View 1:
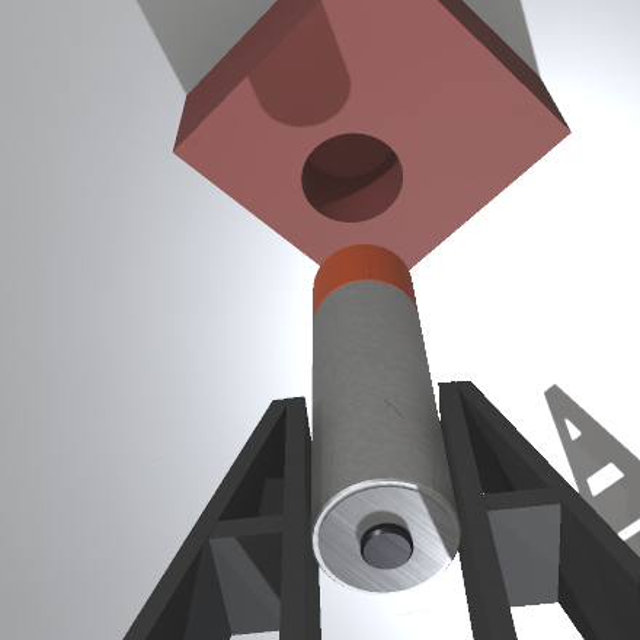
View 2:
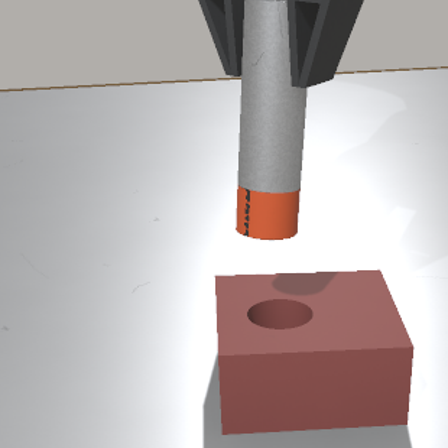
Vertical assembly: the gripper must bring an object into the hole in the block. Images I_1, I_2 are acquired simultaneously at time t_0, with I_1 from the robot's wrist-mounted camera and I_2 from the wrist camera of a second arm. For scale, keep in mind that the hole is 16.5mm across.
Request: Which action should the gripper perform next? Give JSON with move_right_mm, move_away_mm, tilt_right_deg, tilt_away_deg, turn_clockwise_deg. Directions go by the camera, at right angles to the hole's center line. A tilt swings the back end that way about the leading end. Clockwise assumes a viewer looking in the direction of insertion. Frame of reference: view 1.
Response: {"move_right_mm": 0.1, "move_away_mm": -4.9, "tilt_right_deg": 0, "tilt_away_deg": 7, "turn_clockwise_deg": 0}
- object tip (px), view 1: (363, 287)
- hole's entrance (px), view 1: (352, 179)
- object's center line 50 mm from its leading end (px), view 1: (386, 541)
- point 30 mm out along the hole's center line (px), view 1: (363, 287)
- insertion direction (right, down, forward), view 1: [-0.05, -0.51, 0.86]
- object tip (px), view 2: (266, 232)
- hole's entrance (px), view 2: (280, 313)
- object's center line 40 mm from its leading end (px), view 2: (276, 49)
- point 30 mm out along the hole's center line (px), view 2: (279, 198)
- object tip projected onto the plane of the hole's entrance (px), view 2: (268, 321)
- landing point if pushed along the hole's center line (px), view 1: (354, 205)
